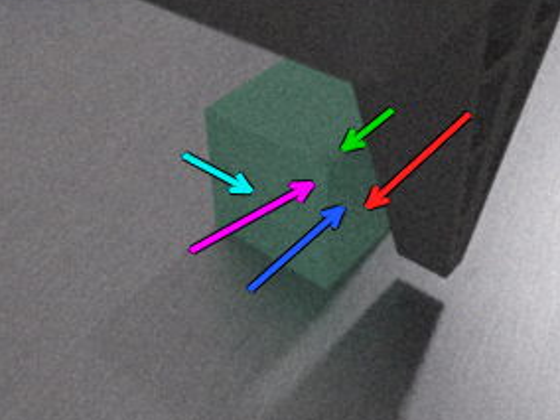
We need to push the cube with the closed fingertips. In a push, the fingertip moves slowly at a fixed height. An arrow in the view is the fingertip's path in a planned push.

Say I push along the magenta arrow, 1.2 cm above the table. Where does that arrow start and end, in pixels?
From (192, 250) to (310, 184)

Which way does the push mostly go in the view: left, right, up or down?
right

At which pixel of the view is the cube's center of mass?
(313, 161)

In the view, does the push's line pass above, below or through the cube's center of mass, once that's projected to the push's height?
Through it

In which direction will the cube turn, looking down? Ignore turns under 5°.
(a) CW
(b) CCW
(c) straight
c
